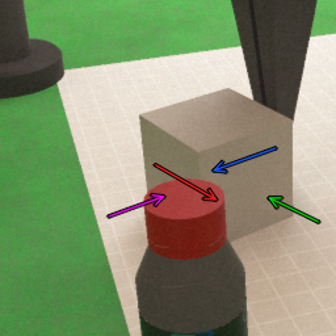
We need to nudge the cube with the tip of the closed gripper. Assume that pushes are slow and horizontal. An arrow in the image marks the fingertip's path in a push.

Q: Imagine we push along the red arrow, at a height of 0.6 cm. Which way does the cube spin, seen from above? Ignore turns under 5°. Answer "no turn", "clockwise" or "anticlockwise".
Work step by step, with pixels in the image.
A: The push goes from (155, 164) to (215, 199).
In the image, it goes mostly right.
The center of mass is at (217, 166). Projected to the push's height, it's at (219, 203).
The push's line passes through the center of mass.
Pushing right, through the center of mass, slides it with almost no turn.
Answer: no turn
